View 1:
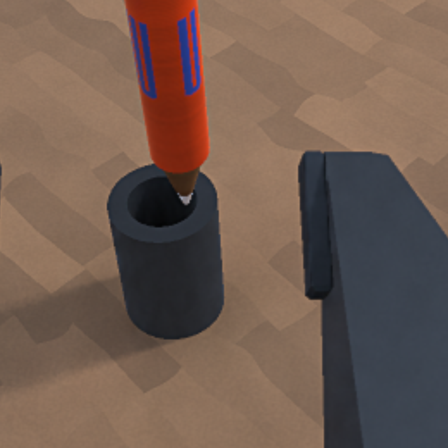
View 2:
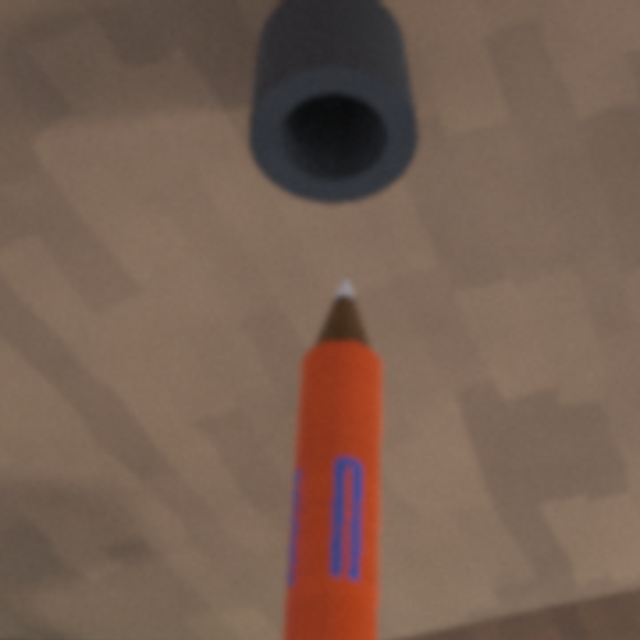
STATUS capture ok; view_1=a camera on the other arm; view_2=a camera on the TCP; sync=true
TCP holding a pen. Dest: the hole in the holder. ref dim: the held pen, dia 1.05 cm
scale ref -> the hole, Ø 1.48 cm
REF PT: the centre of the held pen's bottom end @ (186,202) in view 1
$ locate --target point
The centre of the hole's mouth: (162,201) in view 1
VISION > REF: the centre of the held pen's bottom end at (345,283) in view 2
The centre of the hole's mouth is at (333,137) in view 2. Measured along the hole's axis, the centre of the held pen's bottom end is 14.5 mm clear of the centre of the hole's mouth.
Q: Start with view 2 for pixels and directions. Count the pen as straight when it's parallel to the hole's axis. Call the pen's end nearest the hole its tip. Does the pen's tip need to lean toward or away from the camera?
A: It needs to lean away from the camera.
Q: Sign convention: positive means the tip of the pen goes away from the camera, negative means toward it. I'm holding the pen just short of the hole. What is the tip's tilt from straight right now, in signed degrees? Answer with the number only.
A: -7.8
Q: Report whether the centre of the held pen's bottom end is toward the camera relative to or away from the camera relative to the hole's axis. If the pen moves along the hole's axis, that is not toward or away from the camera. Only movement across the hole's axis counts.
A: away
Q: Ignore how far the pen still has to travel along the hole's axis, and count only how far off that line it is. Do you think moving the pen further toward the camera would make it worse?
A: No
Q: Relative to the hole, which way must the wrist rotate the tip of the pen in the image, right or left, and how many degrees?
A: Left, 2.7 degrees
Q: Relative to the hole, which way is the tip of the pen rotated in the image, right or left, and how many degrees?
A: Right, 2.7 degrees
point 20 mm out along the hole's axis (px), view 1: (152,129)
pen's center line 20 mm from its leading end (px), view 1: (177,133)
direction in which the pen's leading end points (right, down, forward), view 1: [0.10, 0.58, 0.81]
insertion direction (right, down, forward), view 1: [0.10, 0.69, 0.71]
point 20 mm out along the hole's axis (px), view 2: (334,211)
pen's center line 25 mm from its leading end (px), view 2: (339,421)
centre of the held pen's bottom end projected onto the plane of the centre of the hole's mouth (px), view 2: (343,227)
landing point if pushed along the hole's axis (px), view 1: (191,252)
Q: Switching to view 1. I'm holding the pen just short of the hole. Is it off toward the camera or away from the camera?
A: It's off toward the camera.
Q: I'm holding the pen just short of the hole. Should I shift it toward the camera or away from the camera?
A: I should shift it away from the camera.
